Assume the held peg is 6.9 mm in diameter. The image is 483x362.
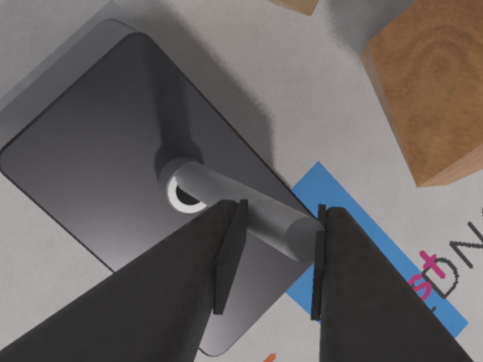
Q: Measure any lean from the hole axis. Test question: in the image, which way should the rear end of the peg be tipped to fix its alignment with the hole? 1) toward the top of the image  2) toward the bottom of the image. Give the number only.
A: 2
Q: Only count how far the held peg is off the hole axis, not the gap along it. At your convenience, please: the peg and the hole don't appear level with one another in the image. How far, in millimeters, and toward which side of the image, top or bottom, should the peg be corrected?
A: Toward the bottom, 3.2 mm
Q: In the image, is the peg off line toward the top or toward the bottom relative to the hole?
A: Toward the top
